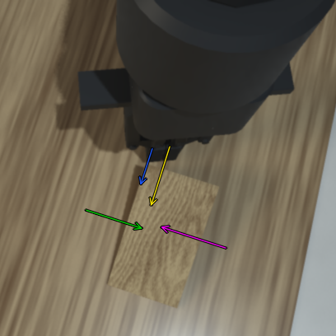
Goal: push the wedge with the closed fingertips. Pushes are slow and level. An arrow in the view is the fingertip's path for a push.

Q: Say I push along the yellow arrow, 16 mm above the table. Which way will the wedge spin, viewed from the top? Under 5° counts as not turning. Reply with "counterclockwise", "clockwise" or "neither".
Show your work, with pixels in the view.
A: The push goes from [169, 146] to [151, 204].
In the view, it goes mostly down.
The center of mass is at [165, 222].
The push's line passes left of the center of mass.
Pushing down, left of the center of mass, turns it counterclockwise.
Answer: counterclockwise
